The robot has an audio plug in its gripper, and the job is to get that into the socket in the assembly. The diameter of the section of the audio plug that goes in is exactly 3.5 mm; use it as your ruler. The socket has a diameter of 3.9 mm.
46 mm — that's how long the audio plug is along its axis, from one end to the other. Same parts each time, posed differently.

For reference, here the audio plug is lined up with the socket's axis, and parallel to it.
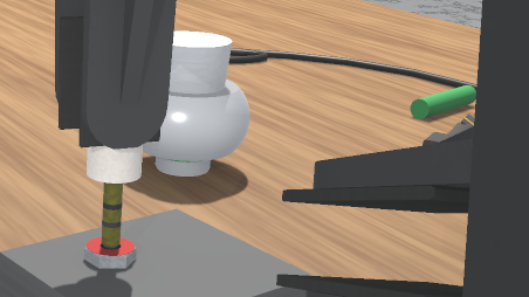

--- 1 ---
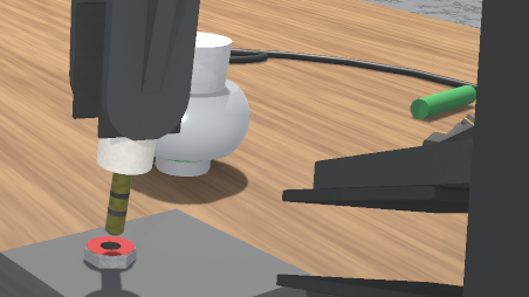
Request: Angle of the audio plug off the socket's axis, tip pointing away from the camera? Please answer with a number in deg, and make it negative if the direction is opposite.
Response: 4.9
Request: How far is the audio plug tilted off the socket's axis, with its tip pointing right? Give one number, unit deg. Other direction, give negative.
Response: -5.2
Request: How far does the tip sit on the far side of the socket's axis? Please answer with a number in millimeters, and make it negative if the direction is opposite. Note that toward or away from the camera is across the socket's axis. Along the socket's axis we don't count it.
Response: -1
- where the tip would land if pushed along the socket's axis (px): x=113, y=248

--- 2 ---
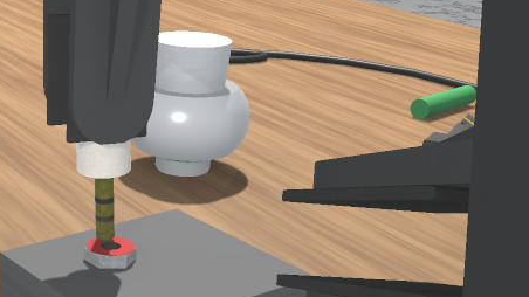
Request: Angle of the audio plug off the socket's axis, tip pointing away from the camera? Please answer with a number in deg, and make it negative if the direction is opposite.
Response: 1.2
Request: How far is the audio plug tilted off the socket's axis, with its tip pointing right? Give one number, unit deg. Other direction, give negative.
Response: 3.2
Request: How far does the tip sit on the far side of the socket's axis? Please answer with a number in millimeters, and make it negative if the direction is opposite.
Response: 3
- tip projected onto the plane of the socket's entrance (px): x=105, y=239

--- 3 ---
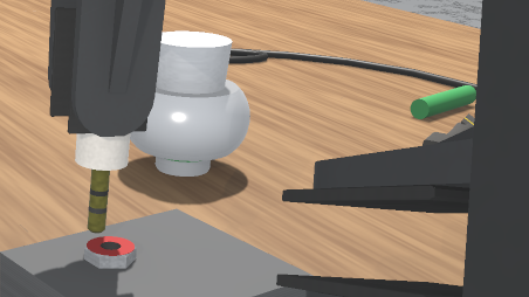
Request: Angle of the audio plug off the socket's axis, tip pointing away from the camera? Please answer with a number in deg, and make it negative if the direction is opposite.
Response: 0.0
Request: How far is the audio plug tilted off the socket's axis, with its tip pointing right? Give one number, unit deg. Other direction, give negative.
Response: -2.1
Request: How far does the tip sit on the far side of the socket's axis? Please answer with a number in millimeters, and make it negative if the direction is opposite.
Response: 7
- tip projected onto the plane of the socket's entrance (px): x=96, y=231

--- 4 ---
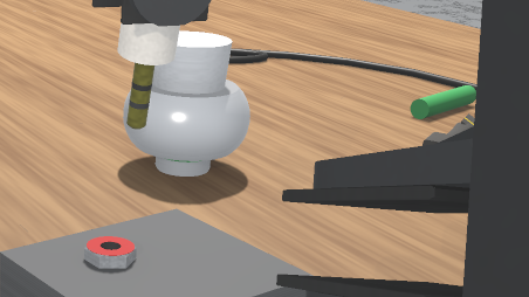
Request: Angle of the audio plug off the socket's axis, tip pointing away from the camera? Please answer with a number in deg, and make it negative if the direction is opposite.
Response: 10.9
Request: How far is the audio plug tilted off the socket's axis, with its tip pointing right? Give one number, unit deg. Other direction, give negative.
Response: -4.5
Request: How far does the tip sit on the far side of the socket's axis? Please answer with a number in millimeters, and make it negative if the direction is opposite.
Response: 2
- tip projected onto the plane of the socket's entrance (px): x=129, y=243
